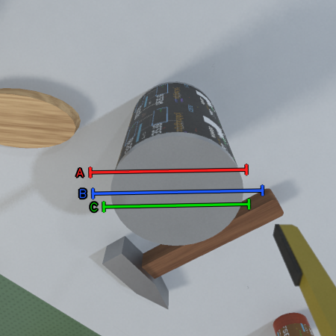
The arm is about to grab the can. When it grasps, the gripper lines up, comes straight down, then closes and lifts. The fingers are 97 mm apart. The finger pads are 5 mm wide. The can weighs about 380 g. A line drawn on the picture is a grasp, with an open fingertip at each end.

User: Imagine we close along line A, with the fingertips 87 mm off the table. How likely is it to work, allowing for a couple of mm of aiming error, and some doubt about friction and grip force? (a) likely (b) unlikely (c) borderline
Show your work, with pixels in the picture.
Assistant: Open fingertips: (90, 172) and (246, 169)
Way in: clear.
The fingers overlap it by 23 mm from their tips.
Width at the pads: 73 mm
Once gripped, the pads press on it head-on.
Weight: about 380 g
Center of mass: (175, 152), 3 mm horizontally from the middle of where it's gripped
The pads can hold that.
Answer: a
